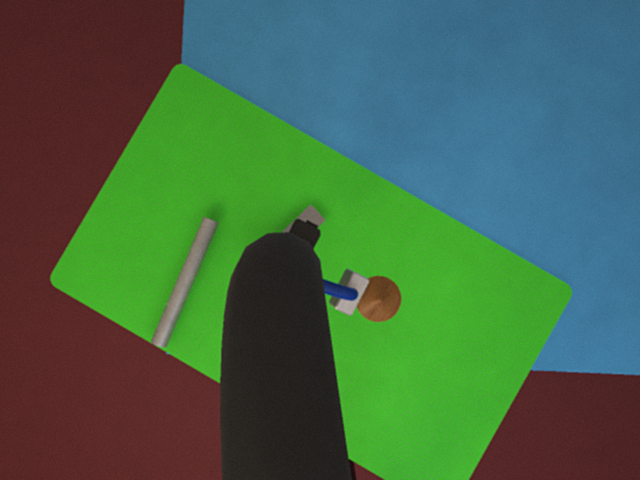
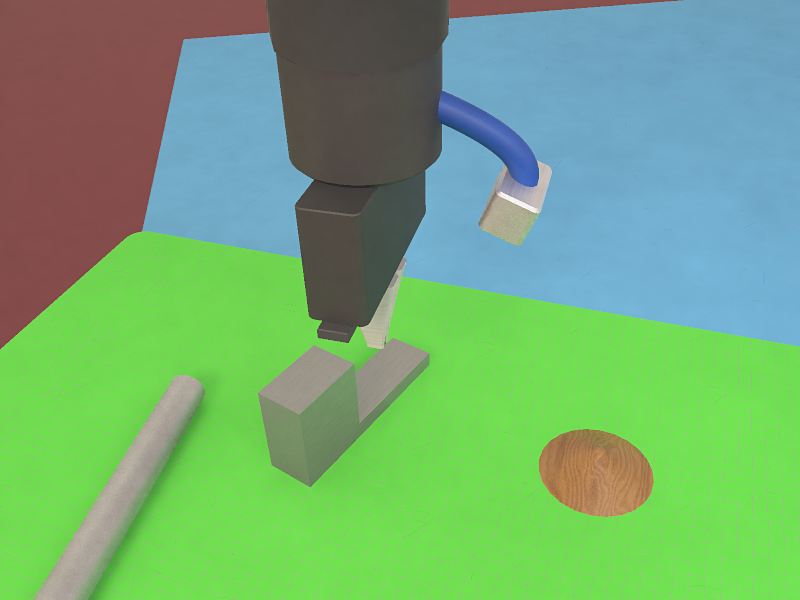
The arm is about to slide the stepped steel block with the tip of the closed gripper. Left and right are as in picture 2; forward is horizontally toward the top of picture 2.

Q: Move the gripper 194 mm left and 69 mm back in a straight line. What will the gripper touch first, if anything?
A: Nothing
